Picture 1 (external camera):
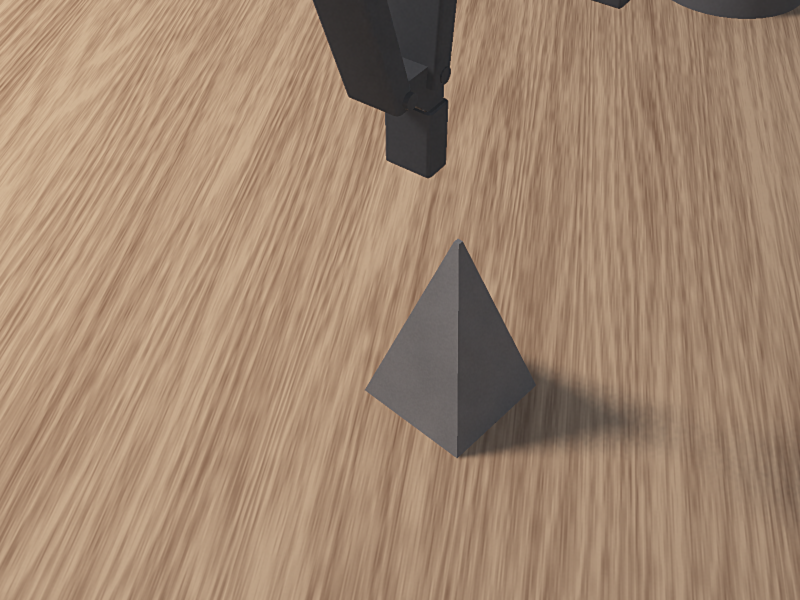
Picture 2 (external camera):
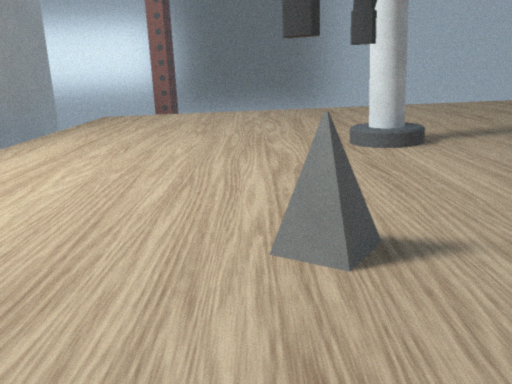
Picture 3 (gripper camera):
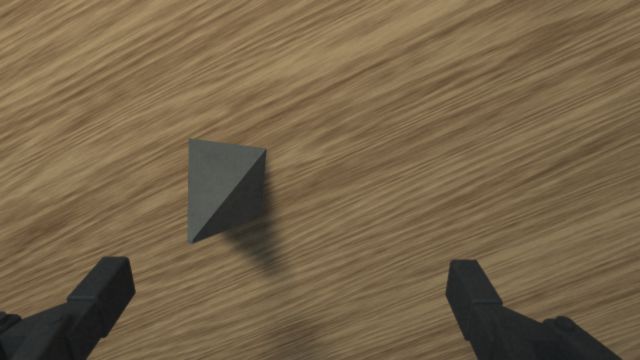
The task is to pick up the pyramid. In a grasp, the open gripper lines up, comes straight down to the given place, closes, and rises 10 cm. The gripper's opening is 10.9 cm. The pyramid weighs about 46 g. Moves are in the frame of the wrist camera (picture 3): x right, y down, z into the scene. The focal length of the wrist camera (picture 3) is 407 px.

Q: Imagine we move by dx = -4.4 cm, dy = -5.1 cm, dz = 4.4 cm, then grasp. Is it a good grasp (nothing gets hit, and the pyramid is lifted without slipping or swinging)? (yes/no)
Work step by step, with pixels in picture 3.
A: Open fingertips: [80, 141] and [319, 143]
Their height above the table: 4.8 cm
Way in: clear.
Between the pads: nothing. They close 2.2 cm to the side of it.
Answer: no
